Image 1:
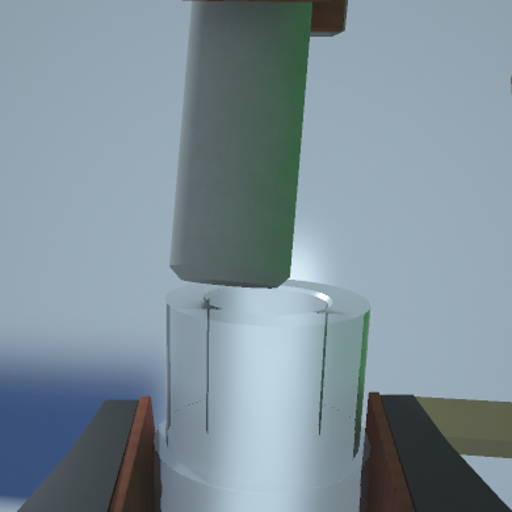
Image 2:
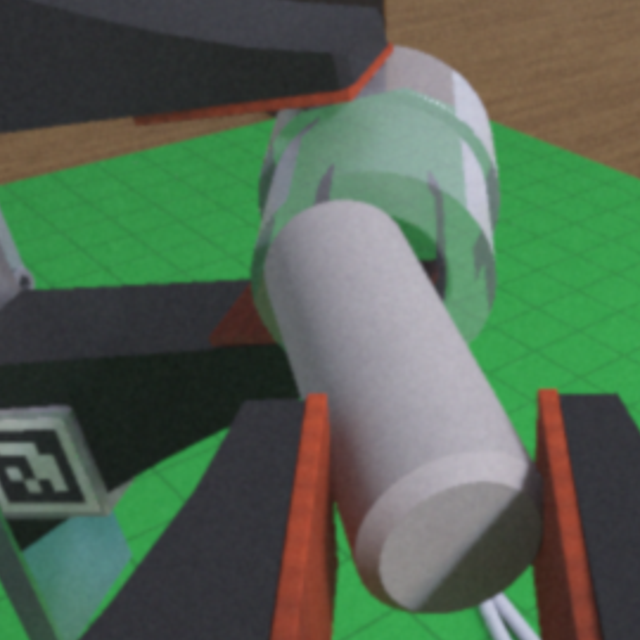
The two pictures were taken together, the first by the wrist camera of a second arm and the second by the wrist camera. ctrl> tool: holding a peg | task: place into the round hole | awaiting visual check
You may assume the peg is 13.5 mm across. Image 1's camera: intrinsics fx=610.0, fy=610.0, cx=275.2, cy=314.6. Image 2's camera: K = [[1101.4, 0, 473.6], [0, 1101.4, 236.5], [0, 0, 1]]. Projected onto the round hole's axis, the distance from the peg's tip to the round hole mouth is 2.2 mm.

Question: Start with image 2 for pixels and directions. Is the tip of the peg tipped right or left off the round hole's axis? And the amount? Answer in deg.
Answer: 15.5 degrees left
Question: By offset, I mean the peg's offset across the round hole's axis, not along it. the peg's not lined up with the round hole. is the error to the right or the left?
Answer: to the left
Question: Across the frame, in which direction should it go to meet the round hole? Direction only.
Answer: right
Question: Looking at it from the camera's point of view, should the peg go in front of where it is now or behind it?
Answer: behind
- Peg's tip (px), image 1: (229, 283)
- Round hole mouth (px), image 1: (268, 298)
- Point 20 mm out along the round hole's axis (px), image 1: (274, 119)
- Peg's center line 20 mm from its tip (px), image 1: (243, 106)
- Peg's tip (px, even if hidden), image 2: (334, 259)
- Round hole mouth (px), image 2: (374, 282)
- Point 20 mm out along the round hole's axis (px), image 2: (365, 407)
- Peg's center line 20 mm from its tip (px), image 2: (386, 378)
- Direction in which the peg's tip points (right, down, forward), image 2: [-0.31, -0.45, 0.84]
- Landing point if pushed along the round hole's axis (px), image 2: (335, 248)
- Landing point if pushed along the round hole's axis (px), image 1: (228, 302)
